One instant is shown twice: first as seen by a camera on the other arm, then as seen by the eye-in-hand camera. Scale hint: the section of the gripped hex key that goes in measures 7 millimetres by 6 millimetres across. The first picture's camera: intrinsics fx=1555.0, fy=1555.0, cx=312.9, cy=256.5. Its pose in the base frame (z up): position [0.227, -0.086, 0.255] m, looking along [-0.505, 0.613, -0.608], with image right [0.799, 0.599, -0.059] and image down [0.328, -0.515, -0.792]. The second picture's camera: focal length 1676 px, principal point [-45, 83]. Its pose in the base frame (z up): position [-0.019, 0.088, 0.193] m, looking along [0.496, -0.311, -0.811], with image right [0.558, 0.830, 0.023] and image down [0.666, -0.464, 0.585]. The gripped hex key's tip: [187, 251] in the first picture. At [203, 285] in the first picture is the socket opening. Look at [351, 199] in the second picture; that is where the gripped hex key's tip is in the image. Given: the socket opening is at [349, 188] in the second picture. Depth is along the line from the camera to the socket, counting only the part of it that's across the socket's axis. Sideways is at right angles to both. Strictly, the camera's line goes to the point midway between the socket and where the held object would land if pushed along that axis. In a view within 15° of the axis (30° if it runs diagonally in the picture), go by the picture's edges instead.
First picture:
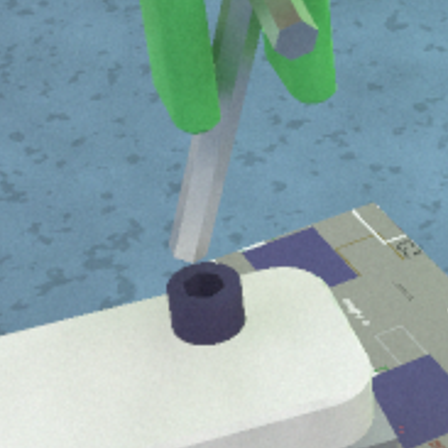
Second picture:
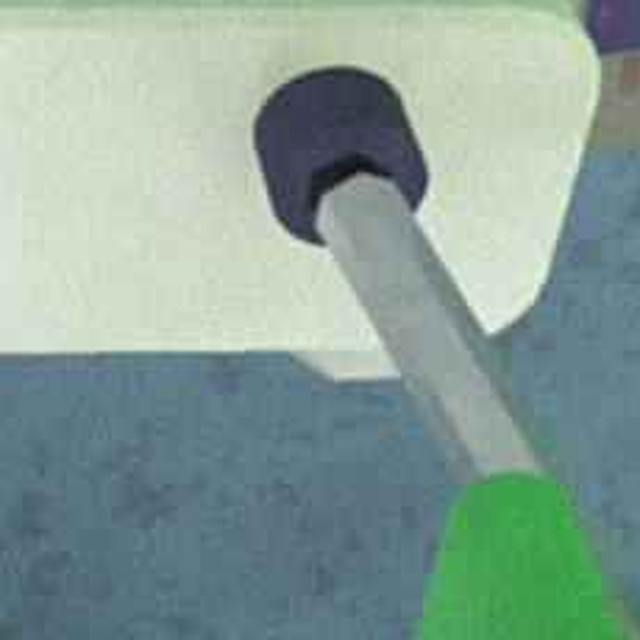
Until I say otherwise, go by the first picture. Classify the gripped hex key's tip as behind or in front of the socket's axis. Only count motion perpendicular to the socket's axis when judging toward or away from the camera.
behind

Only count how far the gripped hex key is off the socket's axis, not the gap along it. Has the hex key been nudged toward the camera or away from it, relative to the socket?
Away from it

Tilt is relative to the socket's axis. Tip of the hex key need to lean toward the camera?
Yes

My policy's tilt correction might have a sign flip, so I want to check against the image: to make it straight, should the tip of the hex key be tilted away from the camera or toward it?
The tip should be tilted toward the camera.

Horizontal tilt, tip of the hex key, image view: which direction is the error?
Left

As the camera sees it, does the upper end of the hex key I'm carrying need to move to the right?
No
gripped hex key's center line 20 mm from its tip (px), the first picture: [207, 163]
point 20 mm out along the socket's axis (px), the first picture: [191, 192]
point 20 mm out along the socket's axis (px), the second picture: [407, 361]
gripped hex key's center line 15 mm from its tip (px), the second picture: [439, 347]
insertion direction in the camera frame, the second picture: [-0.02, -0.58, 0.81]
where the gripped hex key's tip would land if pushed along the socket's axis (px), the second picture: [337, 156]
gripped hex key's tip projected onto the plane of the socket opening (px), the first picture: [190, 276]

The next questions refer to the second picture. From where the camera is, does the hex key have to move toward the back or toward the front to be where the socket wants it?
back

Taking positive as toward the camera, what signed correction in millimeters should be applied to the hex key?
-4 mm

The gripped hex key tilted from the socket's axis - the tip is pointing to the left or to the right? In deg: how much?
10 degrees left

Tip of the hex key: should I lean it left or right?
Right.

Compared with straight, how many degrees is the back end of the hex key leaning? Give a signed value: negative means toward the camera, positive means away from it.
+13°

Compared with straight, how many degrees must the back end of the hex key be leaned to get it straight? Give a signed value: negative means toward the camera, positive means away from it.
-13°
